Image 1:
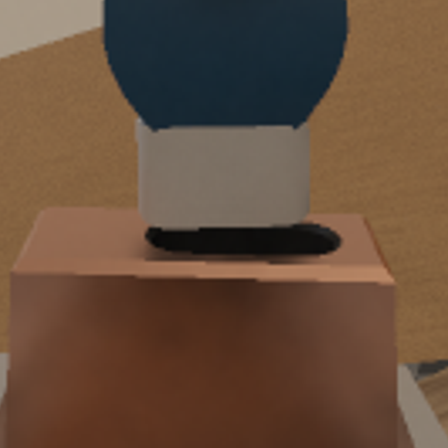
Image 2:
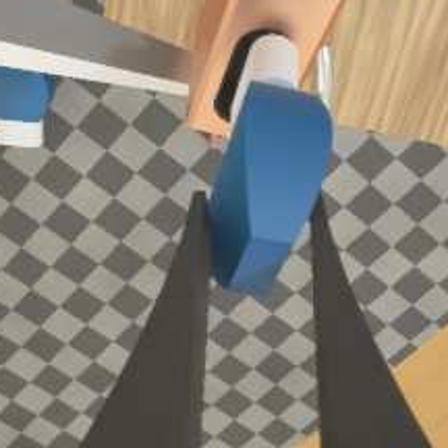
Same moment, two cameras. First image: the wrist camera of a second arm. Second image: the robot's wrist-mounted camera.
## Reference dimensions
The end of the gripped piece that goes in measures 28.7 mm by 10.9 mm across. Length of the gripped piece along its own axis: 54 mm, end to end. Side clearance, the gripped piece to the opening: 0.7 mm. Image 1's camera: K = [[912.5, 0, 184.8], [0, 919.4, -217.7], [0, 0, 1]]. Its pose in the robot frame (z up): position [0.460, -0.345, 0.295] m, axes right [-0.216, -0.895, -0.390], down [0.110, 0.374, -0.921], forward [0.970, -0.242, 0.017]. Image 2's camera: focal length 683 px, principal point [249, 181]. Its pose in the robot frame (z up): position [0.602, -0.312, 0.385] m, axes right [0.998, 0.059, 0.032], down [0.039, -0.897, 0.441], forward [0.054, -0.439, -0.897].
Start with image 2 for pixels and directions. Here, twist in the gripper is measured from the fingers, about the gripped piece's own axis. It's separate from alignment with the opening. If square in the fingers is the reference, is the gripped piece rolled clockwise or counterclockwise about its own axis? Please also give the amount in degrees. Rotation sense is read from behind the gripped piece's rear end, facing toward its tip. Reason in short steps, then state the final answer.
Across its tip, its midline runs from [241, 76] to [283, 85]
Square in the fingers, that would run from [241, 81] to [284, 79]
So it's rolled about 19° clockwise
Answer: clockwise, 19°
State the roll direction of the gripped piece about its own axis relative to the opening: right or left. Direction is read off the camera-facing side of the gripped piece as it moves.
left
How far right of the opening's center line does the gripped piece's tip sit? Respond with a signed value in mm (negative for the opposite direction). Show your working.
Tip at [263, 80], opening at [252, 80]
Gap along the axis ≈ 2.7 mm
Pushed straight in, it lands at [263, 73]
Its miss has a component of 10.3 px right
Scale that way ≈ 4.15 px/mm
Offset = 10.3 / 4.15 = 2.5 mm
Answer: 2.5
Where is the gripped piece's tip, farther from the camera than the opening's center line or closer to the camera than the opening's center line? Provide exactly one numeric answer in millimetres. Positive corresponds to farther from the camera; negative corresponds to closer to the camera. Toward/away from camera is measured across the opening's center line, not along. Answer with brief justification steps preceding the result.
Image 2: tip at [263, 80], opening at [252, 80]
Image 1: tip at [224, 214], opening at [243, 236]
Let g be the gap along the axis, d the offset away from image 2's camera, and s the offset to the right in image 2
s ≈ 2.5 mm
In image 2 it looks 0.0 mm out along the axis: 0.67 g + 0.75 d - 0.01 s = 0.0
In image 1 it looks -3.1 mm across the axis (right is positive): 0.94 d - 0.34 s = -3.1
Solving: g = 2.7 mm, d = -2.4 mm
Answer: -2.4
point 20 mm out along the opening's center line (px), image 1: [244, 109]
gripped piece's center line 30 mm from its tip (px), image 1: [221, 29]
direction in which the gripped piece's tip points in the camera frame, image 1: [0.01, 1.00, -0.08]
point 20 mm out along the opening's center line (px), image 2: [251, 140]
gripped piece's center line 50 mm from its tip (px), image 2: [259, 253]
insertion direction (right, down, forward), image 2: [0.02, -0.77, 0.64]
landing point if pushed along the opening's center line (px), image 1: [224, 231]
